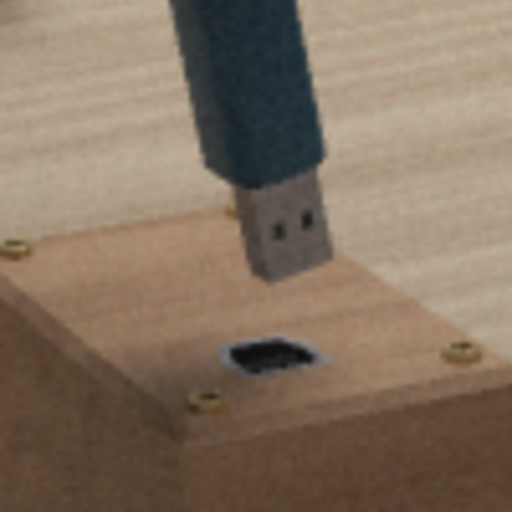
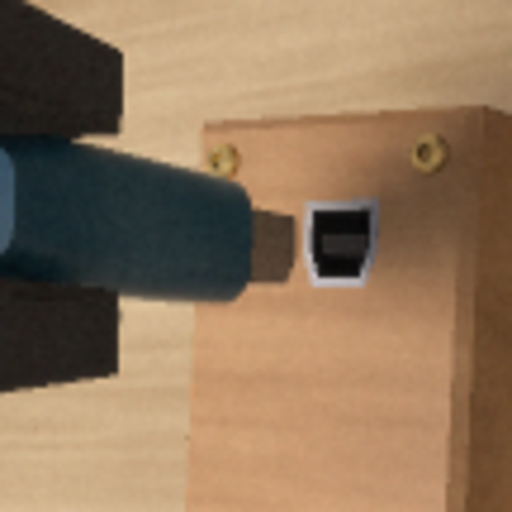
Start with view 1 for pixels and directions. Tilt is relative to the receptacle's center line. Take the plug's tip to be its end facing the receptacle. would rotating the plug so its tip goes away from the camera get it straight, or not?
no

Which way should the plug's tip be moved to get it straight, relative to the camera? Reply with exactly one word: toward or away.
toward

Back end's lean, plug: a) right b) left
b

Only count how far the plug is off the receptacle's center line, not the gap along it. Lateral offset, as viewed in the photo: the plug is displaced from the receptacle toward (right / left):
Right

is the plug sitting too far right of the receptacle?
yes

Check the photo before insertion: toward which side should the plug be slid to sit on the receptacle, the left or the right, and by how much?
The left, 1.9 mm

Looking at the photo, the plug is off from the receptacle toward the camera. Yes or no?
No

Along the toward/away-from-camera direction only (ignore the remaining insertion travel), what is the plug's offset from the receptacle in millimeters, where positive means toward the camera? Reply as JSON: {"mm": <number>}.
{"mm": -3.0}

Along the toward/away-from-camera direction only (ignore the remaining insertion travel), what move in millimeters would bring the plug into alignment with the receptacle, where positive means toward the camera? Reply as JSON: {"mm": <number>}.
{"mm": 3.0}
